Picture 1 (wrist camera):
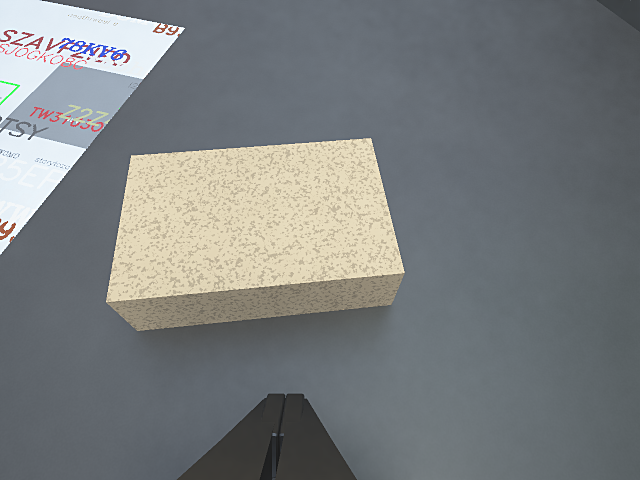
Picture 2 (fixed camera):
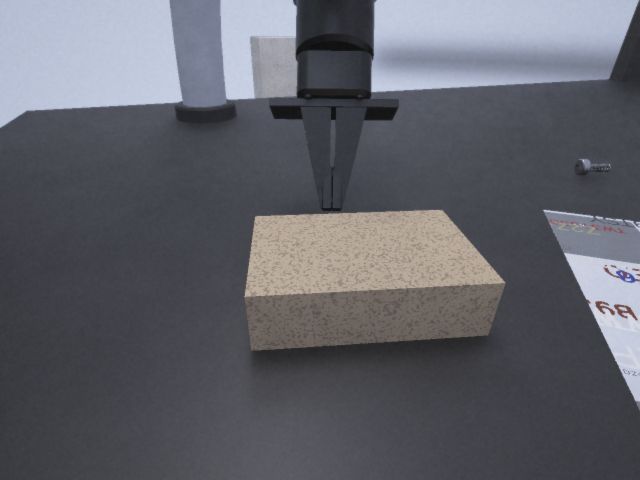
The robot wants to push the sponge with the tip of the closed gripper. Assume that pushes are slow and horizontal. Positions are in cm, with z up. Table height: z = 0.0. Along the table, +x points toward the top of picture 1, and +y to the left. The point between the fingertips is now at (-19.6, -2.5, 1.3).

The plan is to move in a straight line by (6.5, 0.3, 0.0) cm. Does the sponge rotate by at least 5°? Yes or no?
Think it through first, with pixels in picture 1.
The push goes from (285, 410) to (285, 251).
In picture 1, it goes mostly up.
The center of mass is at (260, 229).
The push's line passes right of the center of mass.
Pushing up, right of the center of mass, turns it counterclockwise.
Answer: Yes

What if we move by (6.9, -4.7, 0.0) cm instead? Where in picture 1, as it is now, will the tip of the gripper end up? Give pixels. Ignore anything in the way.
(399, 244)

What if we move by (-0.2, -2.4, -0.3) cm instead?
(352, 419)

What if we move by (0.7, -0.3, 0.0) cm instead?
(295, 390)

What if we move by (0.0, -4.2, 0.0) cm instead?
(404, 411)

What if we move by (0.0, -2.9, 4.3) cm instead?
(388, 383)
